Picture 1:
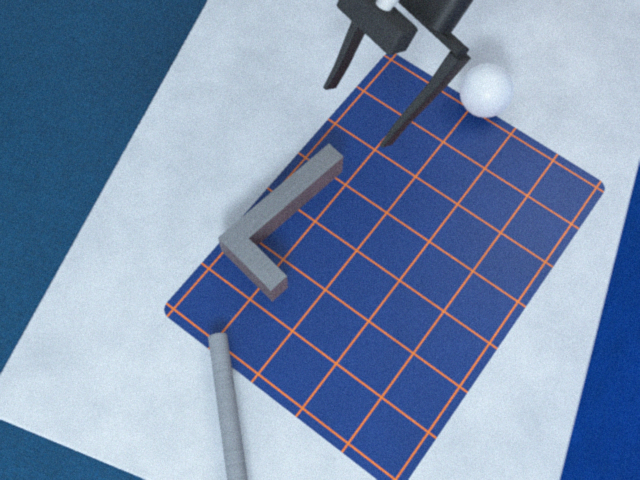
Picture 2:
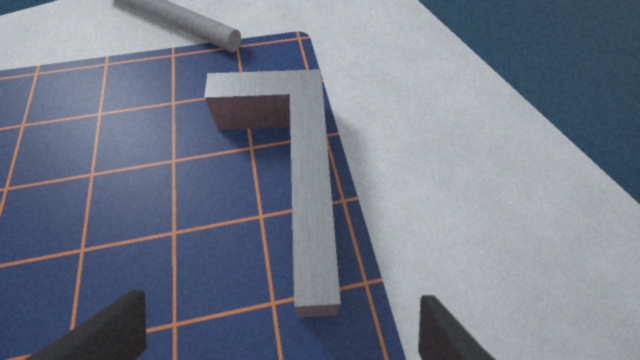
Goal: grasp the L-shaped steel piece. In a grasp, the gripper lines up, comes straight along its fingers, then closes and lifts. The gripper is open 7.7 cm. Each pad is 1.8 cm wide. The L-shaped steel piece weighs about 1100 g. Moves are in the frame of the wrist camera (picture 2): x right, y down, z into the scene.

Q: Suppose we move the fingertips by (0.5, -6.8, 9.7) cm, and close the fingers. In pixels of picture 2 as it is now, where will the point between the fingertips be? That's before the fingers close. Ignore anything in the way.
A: (309, 130)

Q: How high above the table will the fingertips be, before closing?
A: 4.5 cm

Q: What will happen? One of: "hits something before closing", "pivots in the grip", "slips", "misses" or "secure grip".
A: misses
